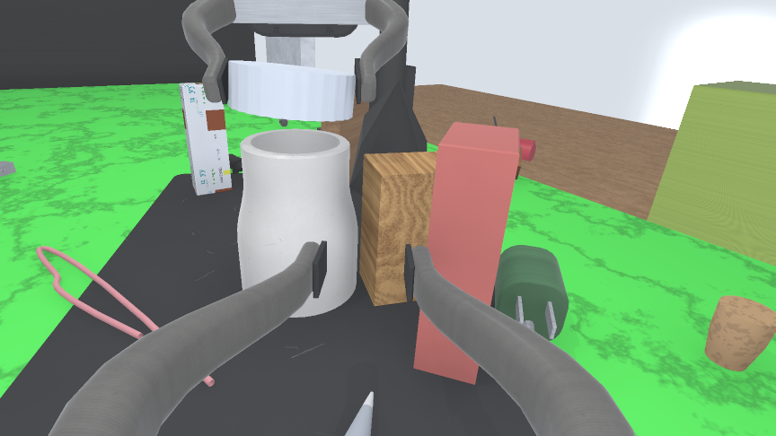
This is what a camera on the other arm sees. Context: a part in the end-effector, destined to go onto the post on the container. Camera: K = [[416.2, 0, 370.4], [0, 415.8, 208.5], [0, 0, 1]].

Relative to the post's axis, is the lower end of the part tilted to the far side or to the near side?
near side
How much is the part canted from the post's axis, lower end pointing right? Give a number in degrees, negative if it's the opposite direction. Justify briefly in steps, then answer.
Lower end at (292, 110)
10 mm back along its center line: (293, 88)
If it were straight, that would be at (291, 88)
The difference has a component of 1.8 px right
At about 2.2 px/mm, that's 1.8 / 2.2 = 0.8 mm
Its upper end leans asin(0.8 / 10) = 5° that way, so its lower end points left
=> -5
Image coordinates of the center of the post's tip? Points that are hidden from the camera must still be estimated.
(296, 141)
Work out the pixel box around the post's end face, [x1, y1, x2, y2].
[242, 128, 347, 156]
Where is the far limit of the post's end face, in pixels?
(295, 128)
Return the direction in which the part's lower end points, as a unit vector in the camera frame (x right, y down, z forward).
[-0.11, 0.93, 0.34]
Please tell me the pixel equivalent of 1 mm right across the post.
2.1
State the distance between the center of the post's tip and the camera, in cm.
20.6 cm
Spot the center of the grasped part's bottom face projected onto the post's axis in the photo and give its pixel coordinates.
(295, 111)
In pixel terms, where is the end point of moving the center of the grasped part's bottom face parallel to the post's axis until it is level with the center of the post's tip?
(293, 139)
